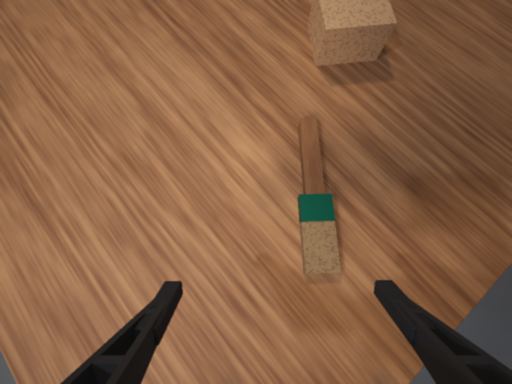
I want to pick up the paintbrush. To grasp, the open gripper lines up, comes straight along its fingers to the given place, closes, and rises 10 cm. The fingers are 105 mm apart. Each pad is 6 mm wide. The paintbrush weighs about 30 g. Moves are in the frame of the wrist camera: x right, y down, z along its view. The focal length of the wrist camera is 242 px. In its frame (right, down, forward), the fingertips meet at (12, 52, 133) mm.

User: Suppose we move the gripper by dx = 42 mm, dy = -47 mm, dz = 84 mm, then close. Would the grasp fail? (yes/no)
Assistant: yes

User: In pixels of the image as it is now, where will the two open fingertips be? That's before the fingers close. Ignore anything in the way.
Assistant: (257, 198) and (374, 197)

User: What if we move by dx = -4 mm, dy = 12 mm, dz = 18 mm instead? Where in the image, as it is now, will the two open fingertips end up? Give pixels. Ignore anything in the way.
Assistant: (185, 295) and (353, 294)

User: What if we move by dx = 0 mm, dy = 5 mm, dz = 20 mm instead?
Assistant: (192, 283) and (358, 283)

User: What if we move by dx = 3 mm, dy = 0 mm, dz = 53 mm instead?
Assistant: (207, 260) and (344, 259)

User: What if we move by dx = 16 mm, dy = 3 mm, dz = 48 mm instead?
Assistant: (223, 266) and (364, 266)
